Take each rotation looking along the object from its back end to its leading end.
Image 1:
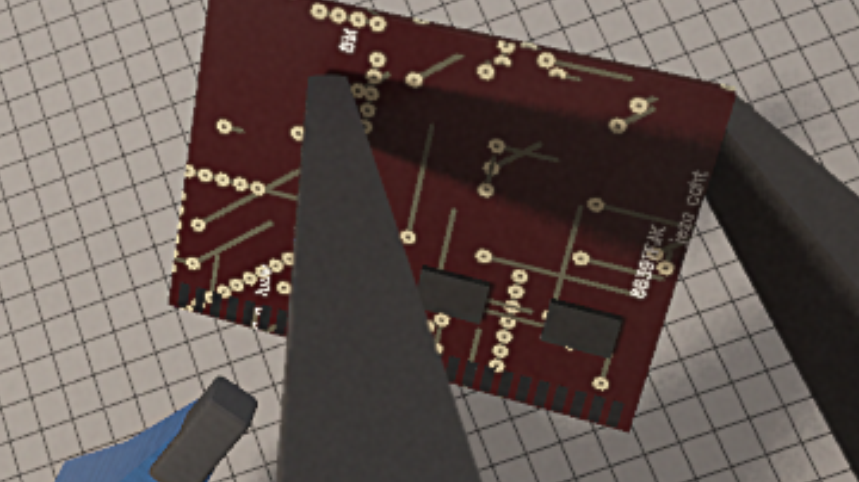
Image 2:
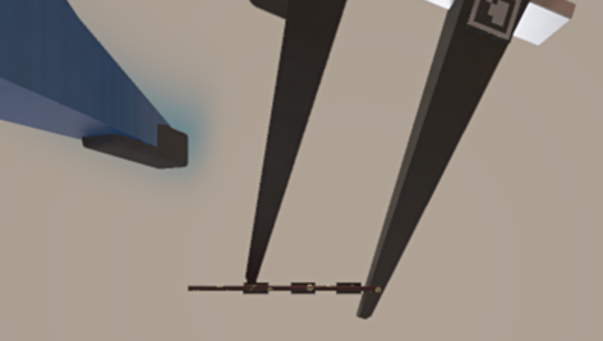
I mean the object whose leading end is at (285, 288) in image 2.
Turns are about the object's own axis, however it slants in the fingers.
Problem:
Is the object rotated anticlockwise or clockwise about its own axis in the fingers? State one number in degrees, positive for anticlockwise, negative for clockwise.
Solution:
-17
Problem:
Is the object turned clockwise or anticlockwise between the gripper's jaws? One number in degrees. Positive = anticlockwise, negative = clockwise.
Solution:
-17
